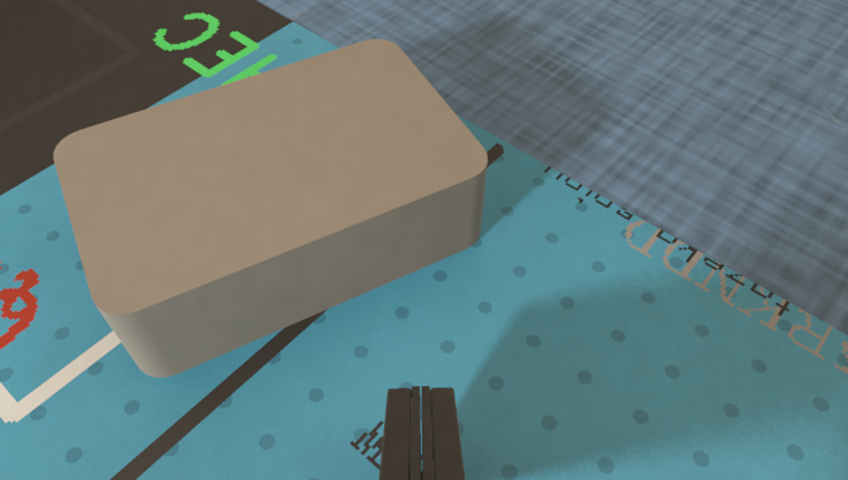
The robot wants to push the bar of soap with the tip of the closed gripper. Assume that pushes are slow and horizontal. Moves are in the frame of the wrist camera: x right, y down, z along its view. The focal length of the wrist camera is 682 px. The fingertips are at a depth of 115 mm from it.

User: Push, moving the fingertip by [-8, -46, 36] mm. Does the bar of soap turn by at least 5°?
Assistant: Yes

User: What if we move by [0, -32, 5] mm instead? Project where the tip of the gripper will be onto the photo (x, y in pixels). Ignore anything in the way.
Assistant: [421, 251]

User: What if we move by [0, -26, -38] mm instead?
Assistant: [420, 312]
